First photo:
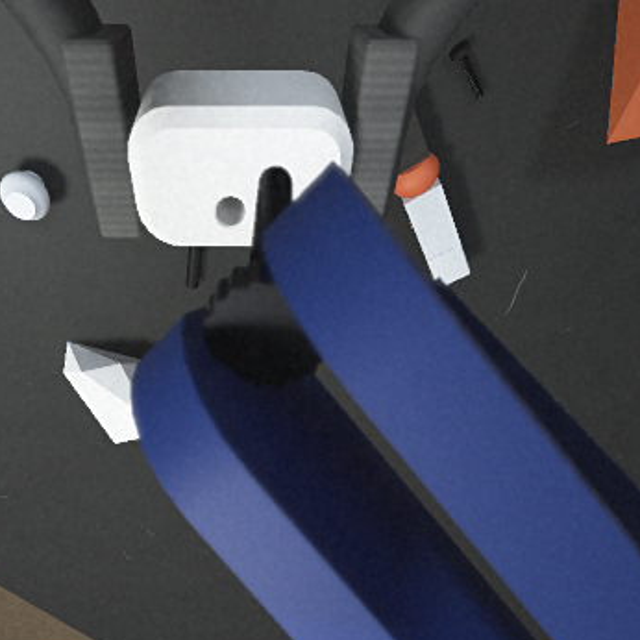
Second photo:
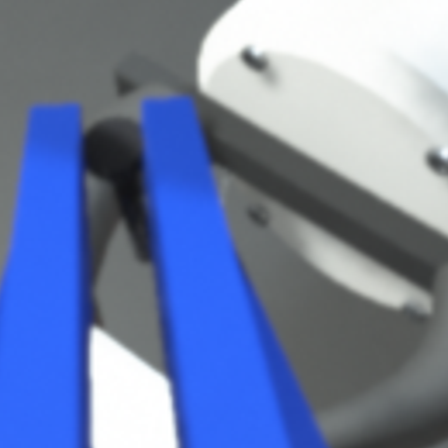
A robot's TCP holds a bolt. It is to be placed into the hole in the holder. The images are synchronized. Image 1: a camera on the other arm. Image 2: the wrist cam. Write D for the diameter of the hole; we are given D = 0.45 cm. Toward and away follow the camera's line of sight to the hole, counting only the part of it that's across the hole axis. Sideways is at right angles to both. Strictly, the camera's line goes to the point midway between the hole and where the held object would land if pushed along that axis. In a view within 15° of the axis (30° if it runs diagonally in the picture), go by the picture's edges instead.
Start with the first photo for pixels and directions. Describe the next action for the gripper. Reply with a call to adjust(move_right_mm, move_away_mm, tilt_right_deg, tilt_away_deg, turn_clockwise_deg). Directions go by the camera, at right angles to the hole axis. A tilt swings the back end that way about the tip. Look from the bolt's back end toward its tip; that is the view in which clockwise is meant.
adjust(-4.9, 17.7, 4, 4, 0)
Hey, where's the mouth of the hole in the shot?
(231, 212)
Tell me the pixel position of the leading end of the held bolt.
(275, 183)
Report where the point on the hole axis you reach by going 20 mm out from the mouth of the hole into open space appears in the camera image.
(229, 293)
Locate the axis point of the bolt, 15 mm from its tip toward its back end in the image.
(270, 278)
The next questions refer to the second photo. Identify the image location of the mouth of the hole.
(69, 424)
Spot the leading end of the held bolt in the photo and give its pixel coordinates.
(146, 253)
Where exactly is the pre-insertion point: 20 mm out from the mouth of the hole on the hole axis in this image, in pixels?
(34, 371)
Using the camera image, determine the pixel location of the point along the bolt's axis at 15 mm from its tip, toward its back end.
(123, 179)
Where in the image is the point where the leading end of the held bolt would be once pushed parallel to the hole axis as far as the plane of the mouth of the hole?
(180, 348)
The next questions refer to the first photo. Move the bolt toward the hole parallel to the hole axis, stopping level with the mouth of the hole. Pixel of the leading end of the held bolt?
(264, 68)
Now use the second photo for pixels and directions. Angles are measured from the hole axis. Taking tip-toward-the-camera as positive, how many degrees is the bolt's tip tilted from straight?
5 degrees
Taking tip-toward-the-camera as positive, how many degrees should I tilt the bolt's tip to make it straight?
-5 degrees
